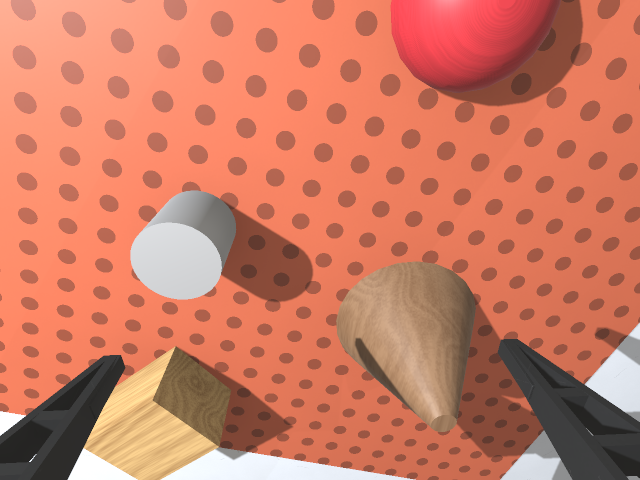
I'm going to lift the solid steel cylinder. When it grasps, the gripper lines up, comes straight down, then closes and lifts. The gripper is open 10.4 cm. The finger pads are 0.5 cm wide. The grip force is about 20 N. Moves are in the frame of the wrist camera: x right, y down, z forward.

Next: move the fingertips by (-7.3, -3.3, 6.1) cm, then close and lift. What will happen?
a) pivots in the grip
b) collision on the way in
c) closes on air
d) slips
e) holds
e
